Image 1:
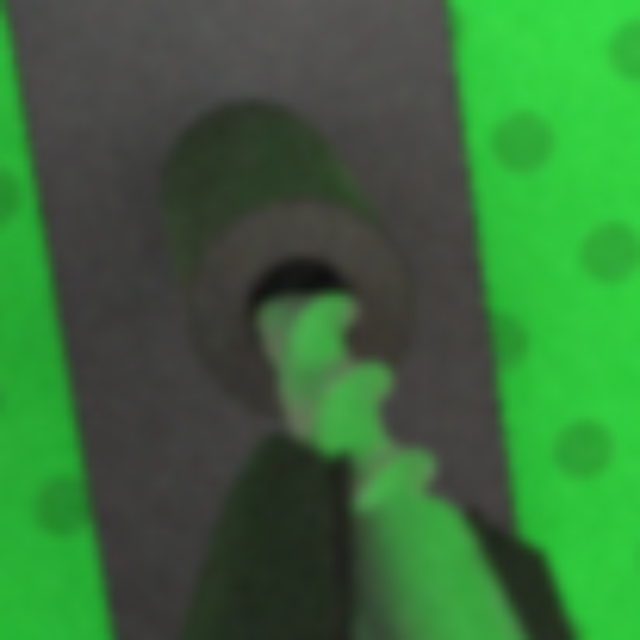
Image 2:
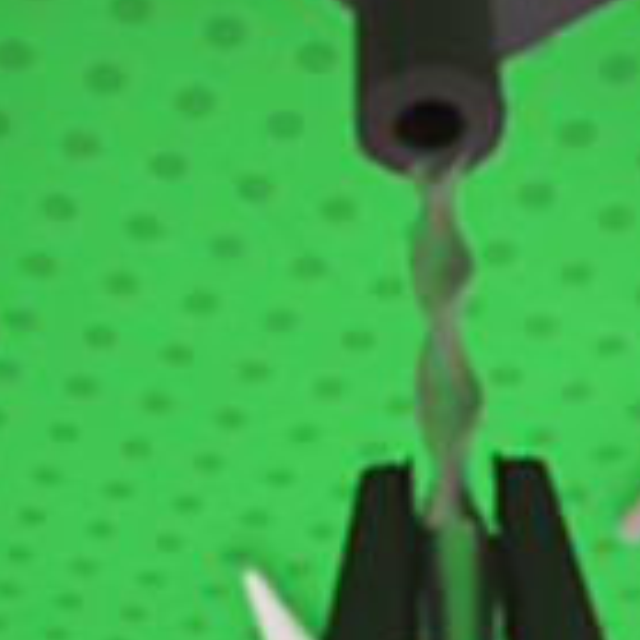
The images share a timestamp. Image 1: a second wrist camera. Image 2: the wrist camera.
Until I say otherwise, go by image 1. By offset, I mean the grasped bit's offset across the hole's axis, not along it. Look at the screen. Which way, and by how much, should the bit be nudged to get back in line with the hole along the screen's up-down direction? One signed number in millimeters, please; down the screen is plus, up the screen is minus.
+0.8 mm
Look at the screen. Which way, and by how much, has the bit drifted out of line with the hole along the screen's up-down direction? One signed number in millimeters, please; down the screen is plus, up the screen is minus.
-0.8 mm
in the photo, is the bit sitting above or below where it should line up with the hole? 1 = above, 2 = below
1
